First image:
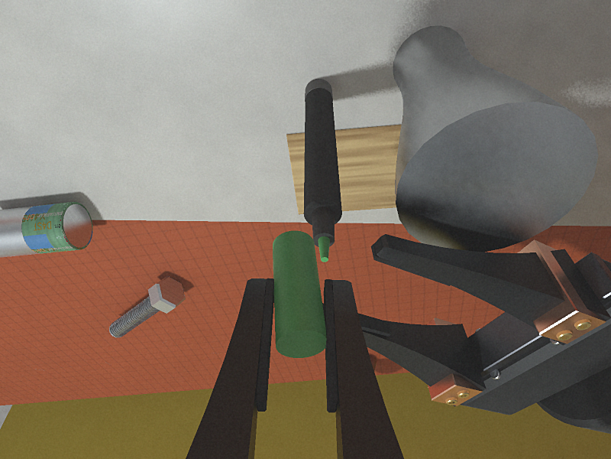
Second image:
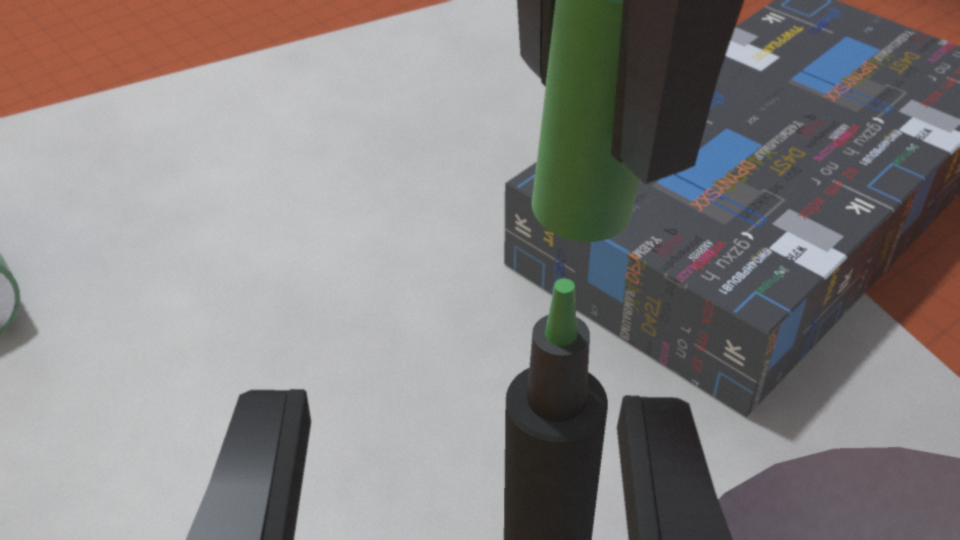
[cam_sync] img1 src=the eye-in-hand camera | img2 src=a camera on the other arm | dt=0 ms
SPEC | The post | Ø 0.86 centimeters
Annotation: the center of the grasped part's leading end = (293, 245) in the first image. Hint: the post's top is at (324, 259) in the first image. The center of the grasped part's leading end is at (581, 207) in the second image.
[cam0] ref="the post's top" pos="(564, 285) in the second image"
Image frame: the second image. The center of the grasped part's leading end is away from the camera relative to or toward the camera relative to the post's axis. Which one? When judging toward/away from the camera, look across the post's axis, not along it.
Away
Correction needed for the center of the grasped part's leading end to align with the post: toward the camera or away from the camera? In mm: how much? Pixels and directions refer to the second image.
Toward, 13.7 mm
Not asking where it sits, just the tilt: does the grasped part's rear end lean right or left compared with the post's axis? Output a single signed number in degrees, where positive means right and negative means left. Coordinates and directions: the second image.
4
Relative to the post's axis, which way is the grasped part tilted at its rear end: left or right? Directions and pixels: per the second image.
Right
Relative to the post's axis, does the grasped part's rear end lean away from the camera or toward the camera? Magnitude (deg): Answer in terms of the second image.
Toward, 3°
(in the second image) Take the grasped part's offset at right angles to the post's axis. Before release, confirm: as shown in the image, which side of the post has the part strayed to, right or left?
Right
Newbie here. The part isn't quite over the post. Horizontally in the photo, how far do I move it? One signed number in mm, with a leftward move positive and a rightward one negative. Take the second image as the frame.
+1.5 mm
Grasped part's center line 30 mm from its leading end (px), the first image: (299, 323)
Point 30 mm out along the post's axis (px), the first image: (327, 337)
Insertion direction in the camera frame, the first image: [0.01, -0.70, 0.71]
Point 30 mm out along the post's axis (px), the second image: (577, 86)
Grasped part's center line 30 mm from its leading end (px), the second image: (613, 19)
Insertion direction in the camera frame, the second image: [0.01, 0.73, 0.69]
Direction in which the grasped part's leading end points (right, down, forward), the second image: [-0.05, 0.68, 0.73]
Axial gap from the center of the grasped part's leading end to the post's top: 1.6 mm
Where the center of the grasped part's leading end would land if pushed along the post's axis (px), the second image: (580, 217)
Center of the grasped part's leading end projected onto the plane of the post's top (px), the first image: (293, 241)
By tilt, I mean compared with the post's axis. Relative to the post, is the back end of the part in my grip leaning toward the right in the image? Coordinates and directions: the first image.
Yes
